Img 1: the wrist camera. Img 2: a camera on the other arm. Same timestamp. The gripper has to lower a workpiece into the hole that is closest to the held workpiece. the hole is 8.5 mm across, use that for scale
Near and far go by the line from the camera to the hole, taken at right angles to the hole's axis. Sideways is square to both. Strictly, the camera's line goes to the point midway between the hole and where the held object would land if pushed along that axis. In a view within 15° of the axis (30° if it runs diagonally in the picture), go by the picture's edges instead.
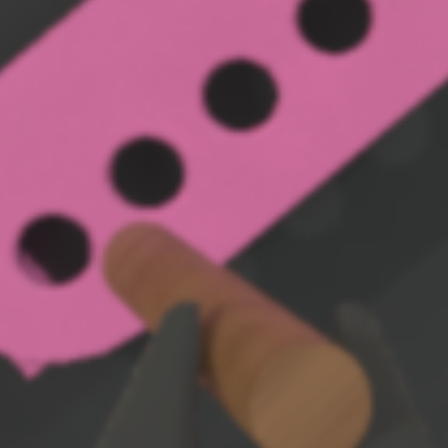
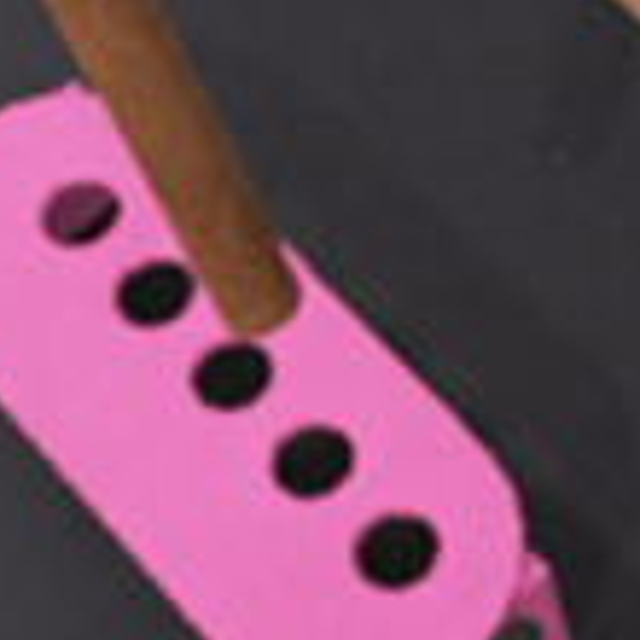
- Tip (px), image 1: [142, 263]
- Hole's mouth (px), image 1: [147, 175]
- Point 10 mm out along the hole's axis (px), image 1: [141, 201]
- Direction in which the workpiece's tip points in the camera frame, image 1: [-0.22, 0.11, 0.97]
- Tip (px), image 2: [262, 305]
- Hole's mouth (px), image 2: [313, 457]
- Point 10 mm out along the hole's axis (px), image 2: [294, 412]
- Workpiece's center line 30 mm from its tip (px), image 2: [143, 80]
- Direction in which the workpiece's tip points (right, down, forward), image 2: [0.24, 0.75, 0.62]
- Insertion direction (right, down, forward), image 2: [0.06, 0.61, 0.79]
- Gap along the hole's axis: 29.0 mm
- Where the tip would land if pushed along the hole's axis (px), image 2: [318, 444]
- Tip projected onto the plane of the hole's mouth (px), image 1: [160, 179]

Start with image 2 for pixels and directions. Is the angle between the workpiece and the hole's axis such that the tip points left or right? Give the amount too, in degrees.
Right, 4°

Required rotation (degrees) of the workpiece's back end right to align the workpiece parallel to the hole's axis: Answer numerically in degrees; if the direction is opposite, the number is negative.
4

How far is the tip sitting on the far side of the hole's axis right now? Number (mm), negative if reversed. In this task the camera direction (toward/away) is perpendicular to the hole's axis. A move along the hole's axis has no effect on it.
1.1

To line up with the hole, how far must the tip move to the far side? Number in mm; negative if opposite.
-1.1

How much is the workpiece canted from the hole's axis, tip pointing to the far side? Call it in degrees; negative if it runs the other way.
-16

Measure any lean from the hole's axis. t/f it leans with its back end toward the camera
false

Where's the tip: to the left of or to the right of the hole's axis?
Right

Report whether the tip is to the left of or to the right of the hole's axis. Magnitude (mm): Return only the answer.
Right, 1.0 mm

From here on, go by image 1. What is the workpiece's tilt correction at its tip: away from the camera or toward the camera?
The tip needs 12° toward the camera.
